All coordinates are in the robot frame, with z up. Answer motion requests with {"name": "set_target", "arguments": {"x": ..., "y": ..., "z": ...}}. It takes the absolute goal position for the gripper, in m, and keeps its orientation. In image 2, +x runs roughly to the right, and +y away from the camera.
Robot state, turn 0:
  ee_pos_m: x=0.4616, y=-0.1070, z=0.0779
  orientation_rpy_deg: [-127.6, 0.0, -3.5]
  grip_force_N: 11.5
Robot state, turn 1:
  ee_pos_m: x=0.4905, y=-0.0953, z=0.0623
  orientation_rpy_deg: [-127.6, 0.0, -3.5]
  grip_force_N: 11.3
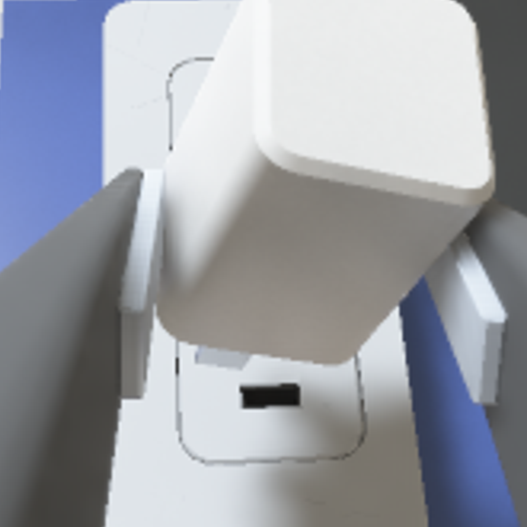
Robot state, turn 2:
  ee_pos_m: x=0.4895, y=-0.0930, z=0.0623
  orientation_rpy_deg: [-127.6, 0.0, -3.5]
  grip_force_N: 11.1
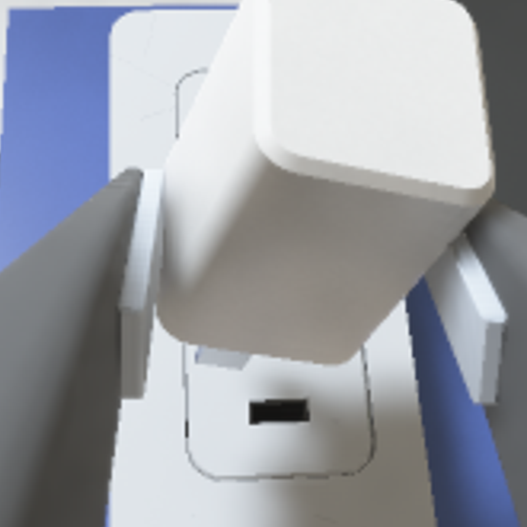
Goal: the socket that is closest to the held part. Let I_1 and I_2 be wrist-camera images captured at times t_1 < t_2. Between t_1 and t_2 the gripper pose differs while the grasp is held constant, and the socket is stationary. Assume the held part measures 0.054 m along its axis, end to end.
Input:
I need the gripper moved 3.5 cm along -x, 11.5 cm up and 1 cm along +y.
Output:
{"name": "set_target", "arguments": {"x": 0.4545, "y": -0.0830, "z": 0.1773}}

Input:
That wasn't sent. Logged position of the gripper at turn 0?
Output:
x=0.4616, y=-0.1070, z=0.0779

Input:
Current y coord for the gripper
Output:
-0.0930

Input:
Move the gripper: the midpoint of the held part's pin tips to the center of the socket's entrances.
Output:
{"name": "set_target", "arguments": {"x": 0.4979, "y": -0.0931, "z": 0.0467}}
